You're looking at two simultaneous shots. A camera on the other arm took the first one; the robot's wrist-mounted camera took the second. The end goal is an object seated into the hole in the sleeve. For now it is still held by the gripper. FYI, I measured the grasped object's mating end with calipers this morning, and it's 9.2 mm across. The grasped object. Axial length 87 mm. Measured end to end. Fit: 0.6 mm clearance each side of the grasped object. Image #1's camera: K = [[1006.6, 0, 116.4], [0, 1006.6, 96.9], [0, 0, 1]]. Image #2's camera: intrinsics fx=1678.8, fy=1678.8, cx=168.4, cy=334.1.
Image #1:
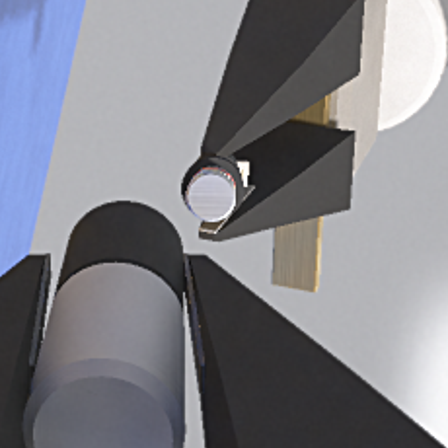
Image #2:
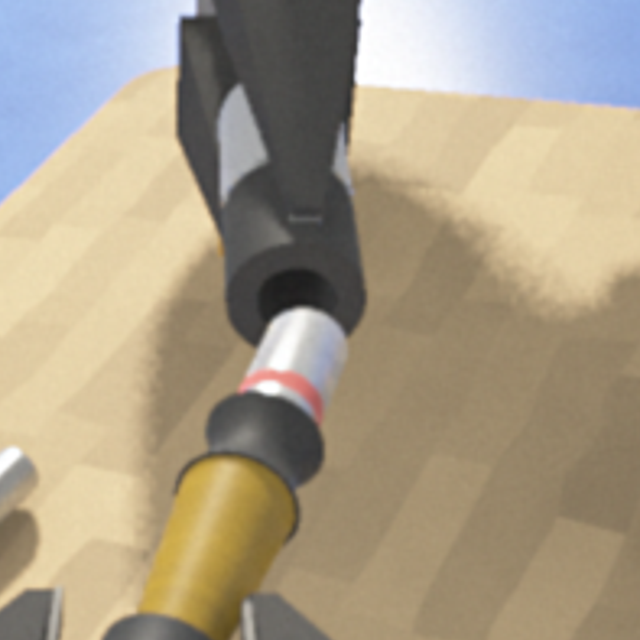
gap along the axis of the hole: 27.6 mm

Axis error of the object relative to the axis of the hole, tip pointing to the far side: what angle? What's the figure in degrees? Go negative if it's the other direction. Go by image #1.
-17
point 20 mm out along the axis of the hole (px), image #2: [304, 398]
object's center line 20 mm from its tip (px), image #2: [263, 444]
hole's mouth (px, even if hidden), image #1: [125, 255]

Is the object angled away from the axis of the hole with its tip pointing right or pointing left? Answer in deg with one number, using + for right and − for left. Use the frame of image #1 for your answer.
-3

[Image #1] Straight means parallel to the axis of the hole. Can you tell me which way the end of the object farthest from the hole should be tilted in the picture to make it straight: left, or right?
Left
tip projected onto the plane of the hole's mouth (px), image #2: [296, 208]

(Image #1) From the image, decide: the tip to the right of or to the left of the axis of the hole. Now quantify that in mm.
14.2 mm right

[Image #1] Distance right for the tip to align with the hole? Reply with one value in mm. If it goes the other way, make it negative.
-14.2
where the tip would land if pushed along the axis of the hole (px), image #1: [216, 263]
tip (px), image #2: [309, 341]
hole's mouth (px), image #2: [295, 301]
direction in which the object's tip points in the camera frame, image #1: [-0.11, -0.02, -0.99]
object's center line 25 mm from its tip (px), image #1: [213, 187]
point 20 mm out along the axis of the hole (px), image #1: [130, 206]
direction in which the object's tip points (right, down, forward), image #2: [0.30, -0.52, 0.80]
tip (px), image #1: [210, 197]
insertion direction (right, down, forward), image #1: [-0.06, 0.28, -0.96]
